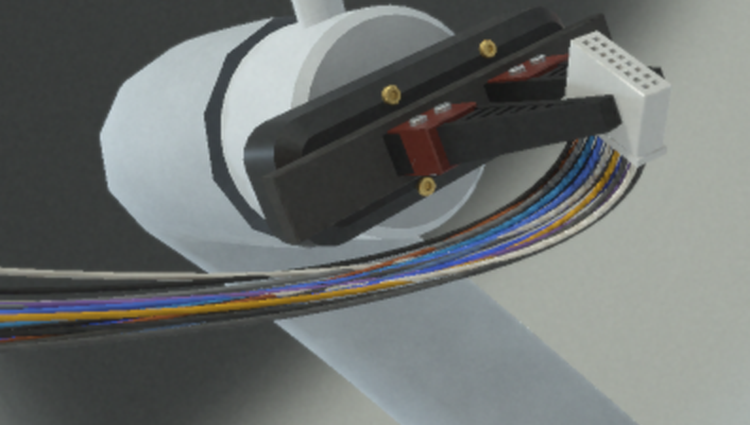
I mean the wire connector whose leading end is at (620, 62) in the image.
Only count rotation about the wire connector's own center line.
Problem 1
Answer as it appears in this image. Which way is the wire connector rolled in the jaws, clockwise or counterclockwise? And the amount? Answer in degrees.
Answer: Clockwise, 8.9°

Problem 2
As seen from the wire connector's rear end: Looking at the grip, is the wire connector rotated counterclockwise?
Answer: Yes

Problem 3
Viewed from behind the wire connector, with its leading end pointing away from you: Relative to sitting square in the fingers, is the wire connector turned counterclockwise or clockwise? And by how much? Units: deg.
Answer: Counterclockwise, 8.9°
